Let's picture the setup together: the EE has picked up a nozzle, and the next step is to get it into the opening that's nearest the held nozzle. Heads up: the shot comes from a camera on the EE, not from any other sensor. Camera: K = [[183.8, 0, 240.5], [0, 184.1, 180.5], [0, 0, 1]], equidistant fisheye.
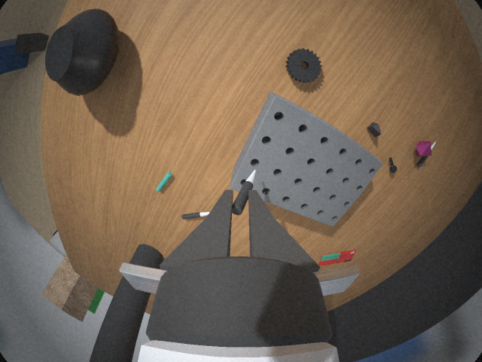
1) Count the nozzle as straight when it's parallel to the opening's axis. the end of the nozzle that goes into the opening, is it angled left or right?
right

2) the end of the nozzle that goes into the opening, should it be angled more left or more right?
left
